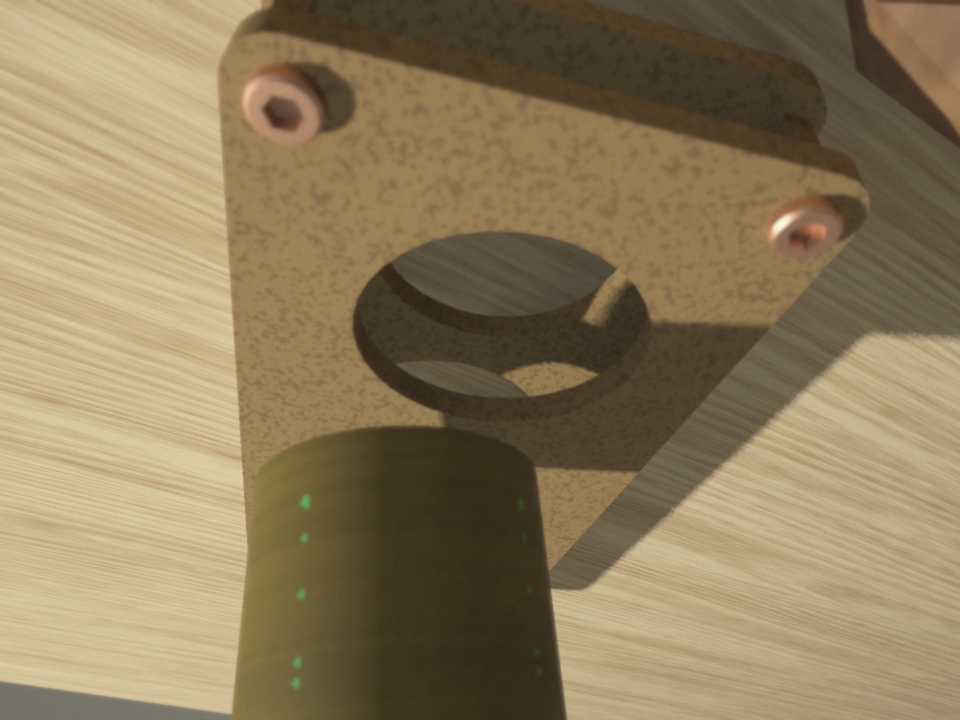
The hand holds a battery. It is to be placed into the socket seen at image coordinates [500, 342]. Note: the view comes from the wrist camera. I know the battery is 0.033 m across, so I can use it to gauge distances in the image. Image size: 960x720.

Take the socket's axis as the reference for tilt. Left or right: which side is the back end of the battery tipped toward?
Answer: Right
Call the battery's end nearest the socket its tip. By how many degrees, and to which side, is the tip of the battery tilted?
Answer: 7° to the left
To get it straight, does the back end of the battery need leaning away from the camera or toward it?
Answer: Toward the camera
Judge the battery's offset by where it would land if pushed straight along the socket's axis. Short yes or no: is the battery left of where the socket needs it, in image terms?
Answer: Yes
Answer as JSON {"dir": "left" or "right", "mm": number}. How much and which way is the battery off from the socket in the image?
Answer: {"dir": "left", "mm": 10.5}
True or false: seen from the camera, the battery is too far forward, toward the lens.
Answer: False
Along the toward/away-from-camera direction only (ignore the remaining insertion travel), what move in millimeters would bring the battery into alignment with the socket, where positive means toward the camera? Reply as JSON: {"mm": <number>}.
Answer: {"mm": 14.2}
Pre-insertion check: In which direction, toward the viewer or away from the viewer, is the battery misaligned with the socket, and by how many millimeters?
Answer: Away from the viewer, 14.2 mm
